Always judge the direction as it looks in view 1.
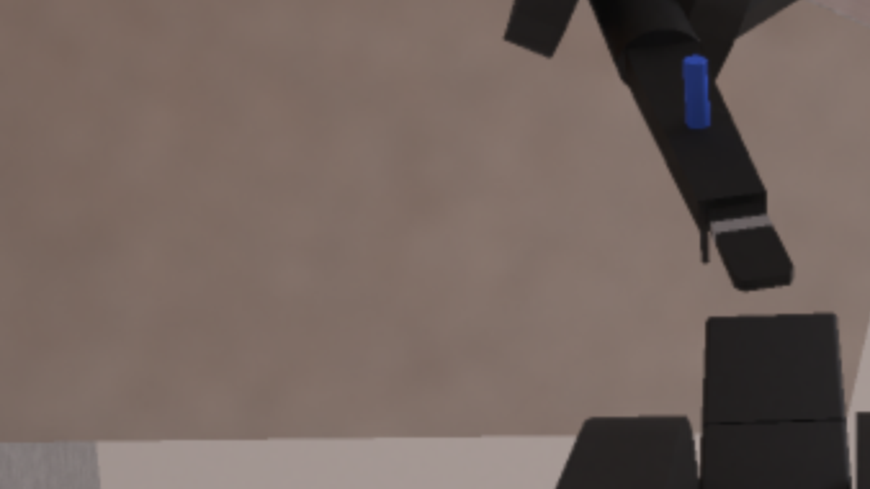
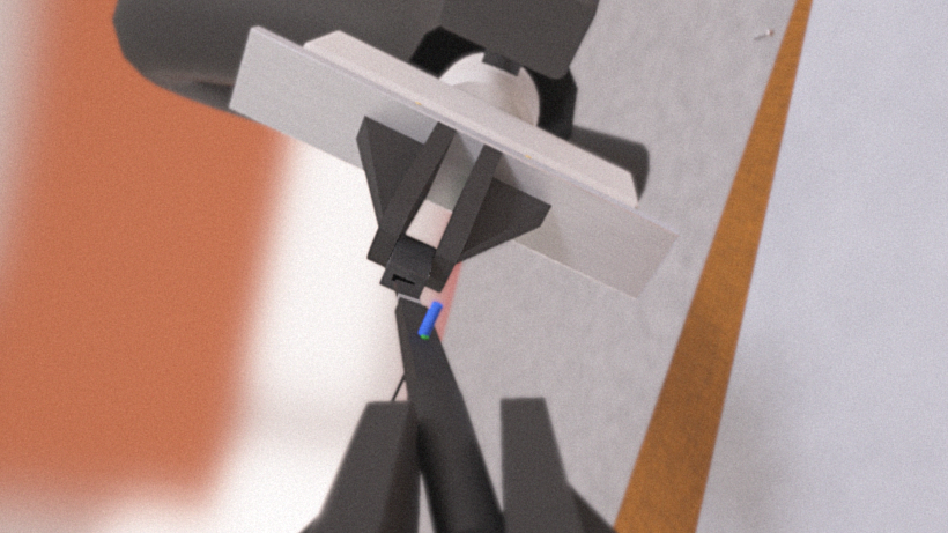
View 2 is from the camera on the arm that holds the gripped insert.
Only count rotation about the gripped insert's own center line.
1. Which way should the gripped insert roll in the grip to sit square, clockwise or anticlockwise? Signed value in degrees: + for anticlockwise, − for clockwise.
-27
